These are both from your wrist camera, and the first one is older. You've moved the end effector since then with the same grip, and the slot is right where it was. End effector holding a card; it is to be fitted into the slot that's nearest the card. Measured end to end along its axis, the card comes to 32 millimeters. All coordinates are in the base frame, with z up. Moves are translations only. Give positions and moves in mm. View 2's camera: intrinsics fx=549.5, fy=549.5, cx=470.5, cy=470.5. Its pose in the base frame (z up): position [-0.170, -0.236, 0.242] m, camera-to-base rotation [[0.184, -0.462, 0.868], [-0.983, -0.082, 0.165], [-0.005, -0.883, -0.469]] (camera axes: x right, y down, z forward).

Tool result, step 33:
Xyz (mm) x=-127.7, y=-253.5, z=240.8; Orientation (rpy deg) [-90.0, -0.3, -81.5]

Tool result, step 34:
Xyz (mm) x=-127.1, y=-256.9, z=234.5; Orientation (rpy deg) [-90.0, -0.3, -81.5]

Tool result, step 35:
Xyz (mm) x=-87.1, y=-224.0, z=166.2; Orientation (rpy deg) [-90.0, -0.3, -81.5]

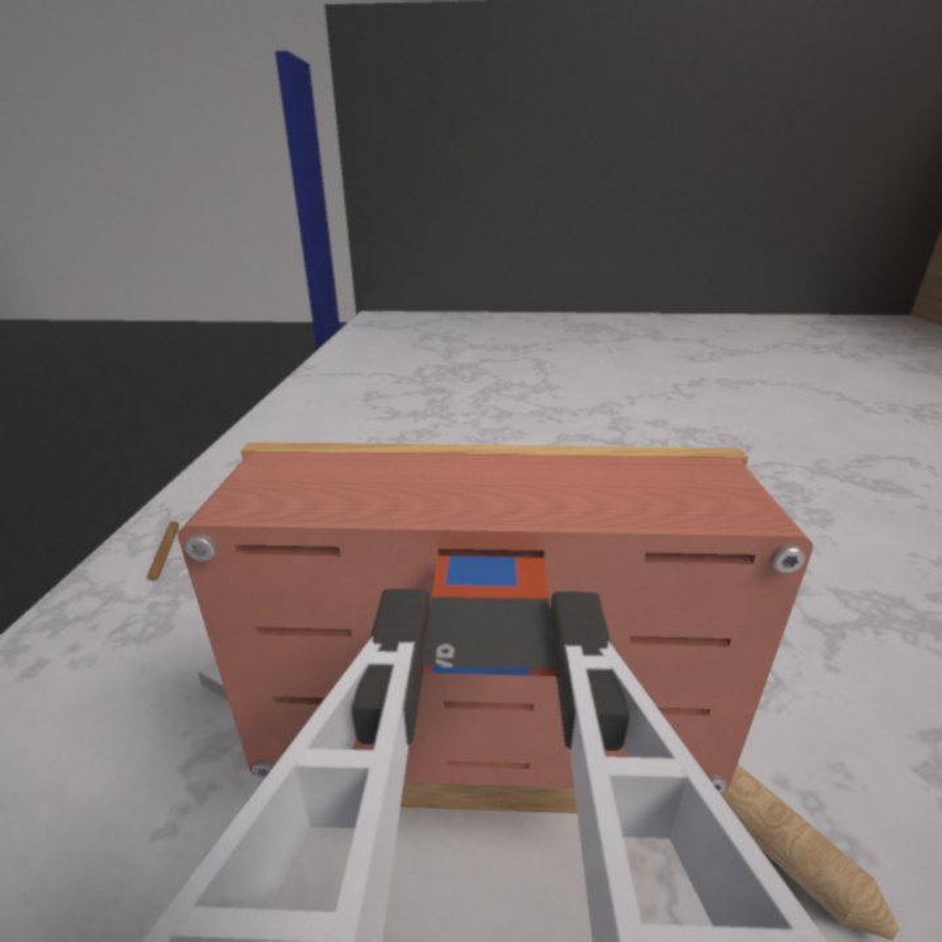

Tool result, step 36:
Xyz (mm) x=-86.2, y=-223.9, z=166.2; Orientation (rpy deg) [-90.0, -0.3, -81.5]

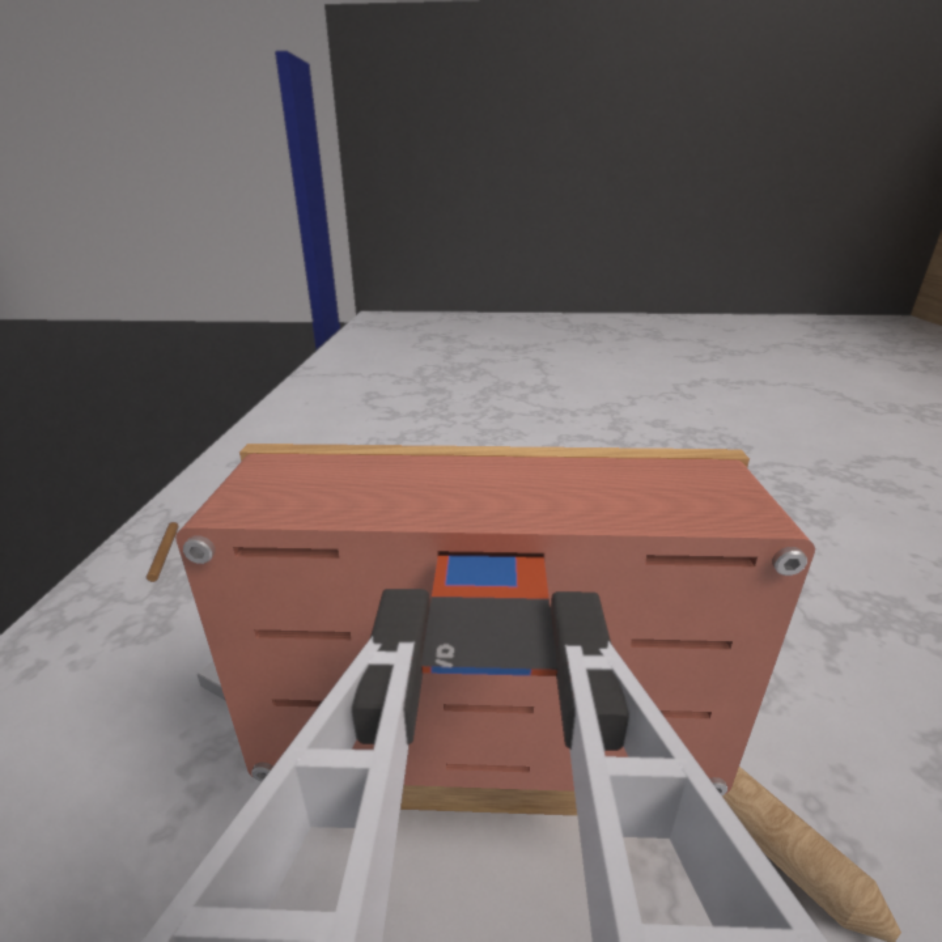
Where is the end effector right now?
x=-86.2, y=-223.9, z=166.2
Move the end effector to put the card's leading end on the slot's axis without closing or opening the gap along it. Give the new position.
x=-86.2, y=-223.9, z=166.2
